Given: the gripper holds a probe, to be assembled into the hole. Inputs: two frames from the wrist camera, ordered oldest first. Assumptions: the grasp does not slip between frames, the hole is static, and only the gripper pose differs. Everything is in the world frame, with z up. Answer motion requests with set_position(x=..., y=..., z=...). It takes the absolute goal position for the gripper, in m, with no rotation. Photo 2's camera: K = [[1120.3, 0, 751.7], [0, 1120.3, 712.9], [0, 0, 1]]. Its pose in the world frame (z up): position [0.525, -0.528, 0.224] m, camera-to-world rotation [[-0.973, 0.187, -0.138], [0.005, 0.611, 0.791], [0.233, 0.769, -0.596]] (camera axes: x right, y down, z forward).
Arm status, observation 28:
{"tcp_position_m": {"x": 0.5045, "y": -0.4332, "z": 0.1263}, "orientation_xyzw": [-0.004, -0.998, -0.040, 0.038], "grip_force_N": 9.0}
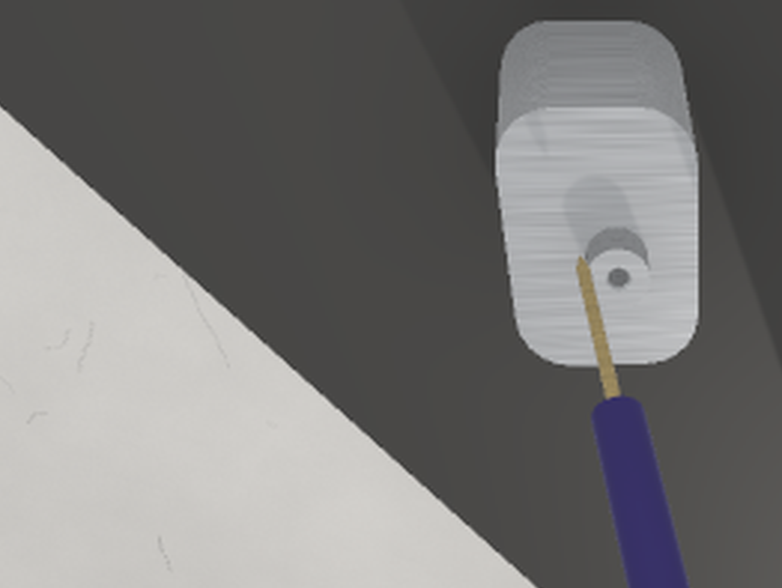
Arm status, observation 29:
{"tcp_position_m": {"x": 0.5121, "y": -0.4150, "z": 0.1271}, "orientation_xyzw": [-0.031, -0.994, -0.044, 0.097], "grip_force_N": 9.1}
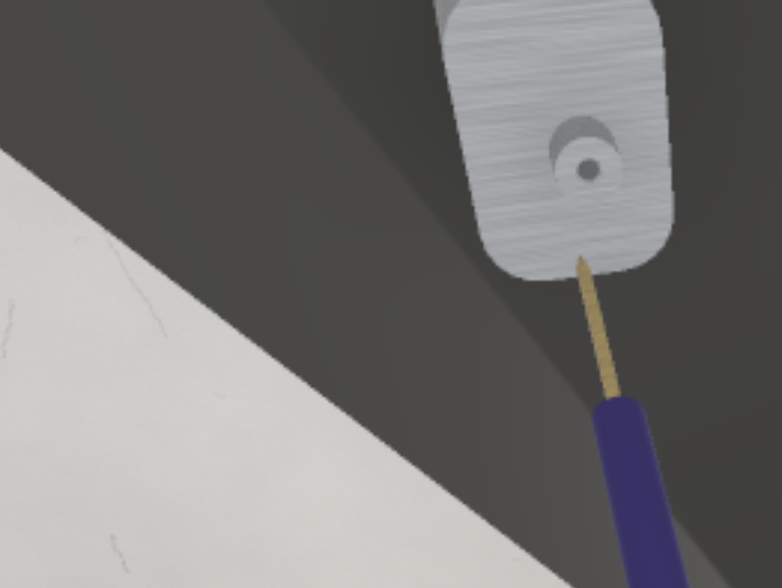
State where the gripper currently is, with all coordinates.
{"x": 0.5121, "y": -0.4150, "z": 0.1271}
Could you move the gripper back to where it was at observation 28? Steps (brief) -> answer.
Now at {"x": 0.5121, "y": -0.4150, "z": 0.1271}
Move by {"x": -0.0076, "y": -0.0182, "z": -0.0008}
x: 0.5121 - 0.0076 = 0.5045
y: -0.4150 - 0.0182 = -0.4332
z: 0.1271 - 0.0008 = 0.1263
Answer: set_position(x=0.5045, y=-0.4332, z=0.1263)
